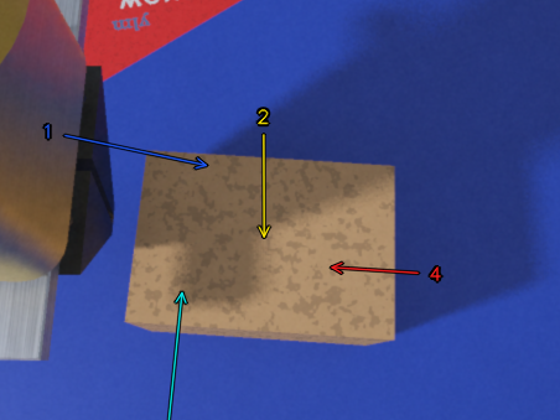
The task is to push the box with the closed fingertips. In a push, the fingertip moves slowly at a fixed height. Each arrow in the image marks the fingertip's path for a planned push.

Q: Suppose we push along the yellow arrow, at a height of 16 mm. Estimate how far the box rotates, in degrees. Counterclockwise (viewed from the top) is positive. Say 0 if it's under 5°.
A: 0
